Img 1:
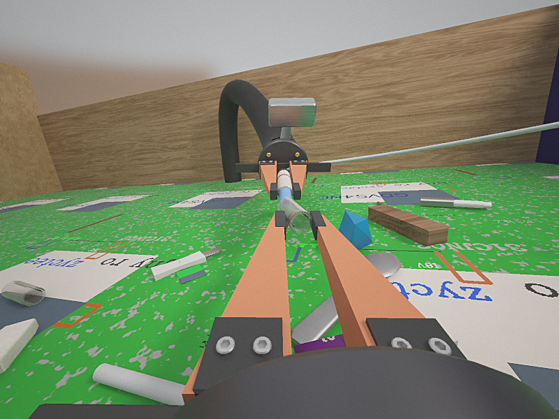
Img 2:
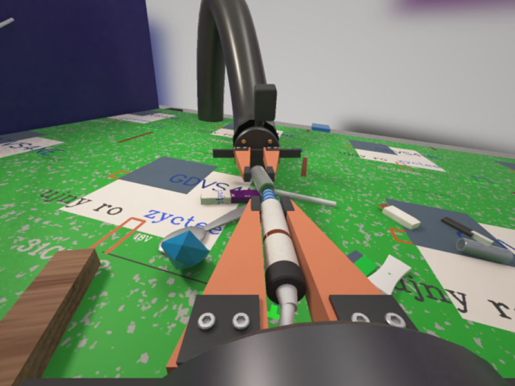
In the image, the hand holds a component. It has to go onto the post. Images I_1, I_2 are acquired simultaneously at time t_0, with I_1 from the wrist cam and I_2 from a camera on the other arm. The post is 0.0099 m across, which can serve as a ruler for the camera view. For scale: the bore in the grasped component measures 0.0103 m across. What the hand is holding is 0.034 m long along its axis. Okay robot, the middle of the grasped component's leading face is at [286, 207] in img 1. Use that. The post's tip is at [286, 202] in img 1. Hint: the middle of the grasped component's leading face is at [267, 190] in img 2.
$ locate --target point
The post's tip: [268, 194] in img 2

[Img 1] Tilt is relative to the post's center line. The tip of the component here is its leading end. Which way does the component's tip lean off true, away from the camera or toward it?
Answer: Away
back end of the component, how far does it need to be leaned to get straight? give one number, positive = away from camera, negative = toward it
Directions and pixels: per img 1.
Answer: +6°
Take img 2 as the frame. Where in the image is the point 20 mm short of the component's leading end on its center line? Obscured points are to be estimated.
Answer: [261, 179]
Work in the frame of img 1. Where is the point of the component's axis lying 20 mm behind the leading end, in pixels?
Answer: [294, 215]
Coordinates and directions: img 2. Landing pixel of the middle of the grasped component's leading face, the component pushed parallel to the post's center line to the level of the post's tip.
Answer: [268, 194]
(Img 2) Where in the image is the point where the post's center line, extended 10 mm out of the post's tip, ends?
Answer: [267, 189]
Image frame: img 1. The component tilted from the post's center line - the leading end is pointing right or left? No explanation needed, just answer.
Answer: Left
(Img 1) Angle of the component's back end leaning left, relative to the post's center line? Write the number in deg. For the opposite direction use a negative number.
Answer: -13
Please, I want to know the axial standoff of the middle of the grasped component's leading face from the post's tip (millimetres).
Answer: 7.8
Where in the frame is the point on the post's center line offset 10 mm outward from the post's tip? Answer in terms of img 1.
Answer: [286, 208]
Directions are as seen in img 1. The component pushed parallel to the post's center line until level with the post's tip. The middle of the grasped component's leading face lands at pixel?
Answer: [286, 203]
